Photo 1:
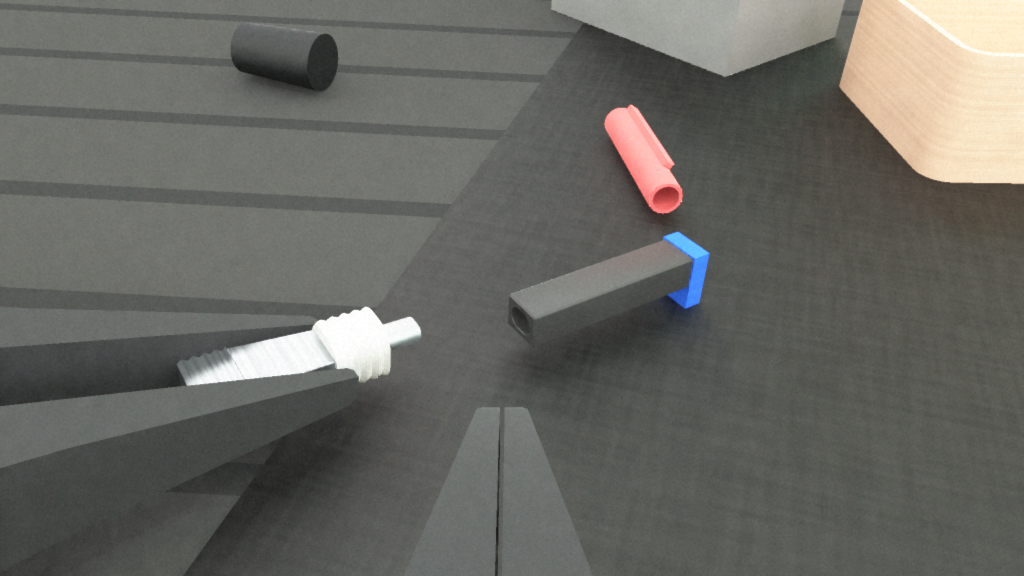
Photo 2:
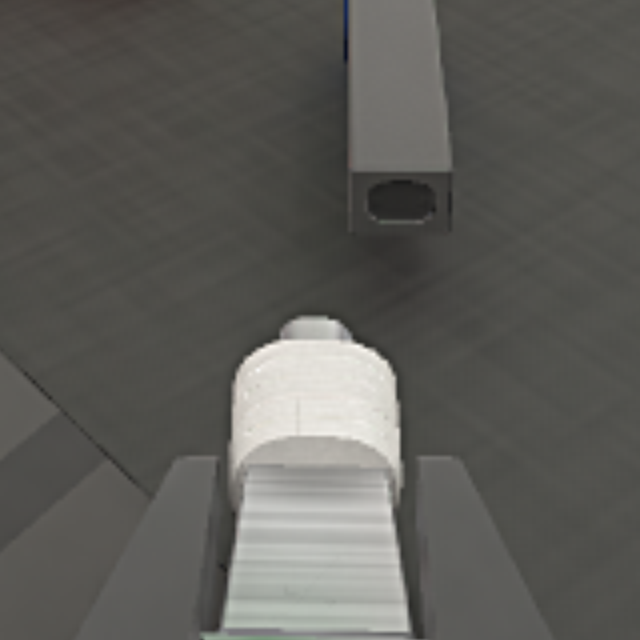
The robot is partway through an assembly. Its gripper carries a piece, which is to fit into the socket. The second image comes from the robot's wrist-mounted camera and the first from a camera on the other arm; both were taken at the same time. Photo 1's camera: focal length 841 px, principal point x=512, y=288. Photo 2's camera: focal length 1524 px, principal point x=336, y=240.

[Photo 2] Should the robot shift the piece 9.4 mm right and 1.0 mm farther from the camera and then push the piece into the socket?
Not yet. Tilt the piece's rear end 3 degrees farther from the camera, pivoting on its leading end. Turn it 3 degrees counterclockwise, as seen from its rear end. Then make that move, and guide it straight in.
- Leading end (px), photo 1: x=414, y=328
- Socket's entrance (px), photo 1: x=520, y=321
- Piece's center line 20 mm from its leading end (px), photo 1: x=336, y=353
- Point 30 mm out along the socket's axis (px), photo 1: x=410, y=362
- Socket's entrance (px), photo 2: x=400, y=202
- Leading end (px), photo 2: x=314, y=336
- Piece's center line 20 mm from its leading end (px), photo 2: x=314, y=474
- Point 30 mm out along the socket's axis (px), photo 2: x=411, y=383
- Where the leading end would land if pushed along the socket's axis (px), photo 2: x=317, y=197
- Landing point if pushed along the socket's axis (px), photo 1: x=500, y=298
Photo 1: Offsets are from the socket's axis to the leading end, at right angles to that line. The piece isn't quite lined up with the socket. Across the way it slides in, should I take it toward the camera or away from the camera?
toward
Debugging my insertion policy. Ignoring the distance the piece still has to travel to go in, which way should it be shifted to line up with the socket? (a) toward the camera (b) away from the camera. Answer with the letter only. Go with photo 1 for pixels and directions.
a
